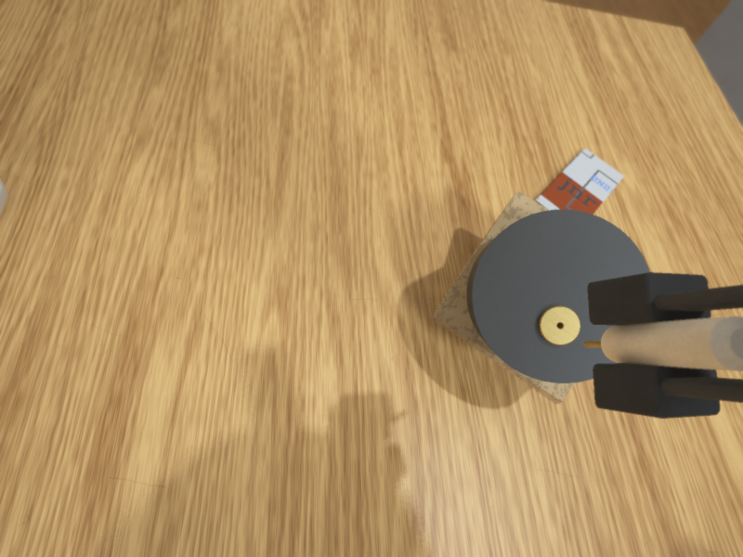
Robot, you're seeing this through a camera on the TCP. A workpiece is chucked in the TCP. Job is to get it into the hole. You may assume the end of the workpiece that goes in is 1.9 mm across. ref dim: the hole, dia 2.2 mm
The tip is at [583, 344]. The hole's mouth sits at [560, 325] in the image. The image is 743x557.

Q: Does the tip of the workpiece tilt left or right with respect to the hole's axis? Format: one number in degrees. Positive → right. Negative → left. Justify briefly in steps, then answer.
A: Tip at [583, 344]
50 mm back along its center line: [692, 343]
If it were straight, that would be at [658, 372]
The difference has a component of 36.8 px right
At about 5.48 px/mm, that's 36.8 / 5.48 = 6.7 mm
Its rear end leans asin(6.7 / 50) = 8° that way, so its tip points left
Final answer: -8

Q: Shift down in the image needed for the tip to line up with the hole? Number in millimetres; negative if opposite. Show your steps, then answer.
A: Tip at [583, 344], hole at [560, 325]
Gap along the axis ≈ 41.3 mm
Pushed straight in, it lands at [551, 332]
Its miss has a component of 6.7 px down in the image
Scale that way ≈ 2.62 px/mm
Offset = 6.7 / 2.62 = 2.6 mm
Final answer: -2.6

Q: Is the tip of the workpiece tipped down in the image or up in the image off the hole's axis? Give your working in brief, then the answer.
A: Tip at [583, 344]
50 mm back along its center line: [692, 343]
If it were straight, that would be at [658, 372]
The difference has a component of 28.8 px up in the image
At about 5.1 px/mm, that's 28.8 / 5.1 = 5.6 mm
Its rear end leans asin(5.6 / 50) = 6° that way, so its tip points down in the image
Final answer: Down

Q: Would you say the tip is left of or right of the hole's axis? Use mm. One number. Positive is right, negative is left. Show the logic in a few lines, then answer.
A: Tip at [583, 344], hole at [560, 325]
Gap along the axis ≈ 41.3 mm
Pushed straight in, it lands at [551, 332]
Its miss has a component of 8.9 px left
Scale that way ≈ 2.73 px/mm
Offset = 8.9 / 2.73 = 3.3 mm
Final answer: -3.3

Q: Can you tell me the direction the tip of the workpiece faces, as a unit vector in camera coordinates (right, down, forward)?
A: [0.00, 0.13, 0.99]
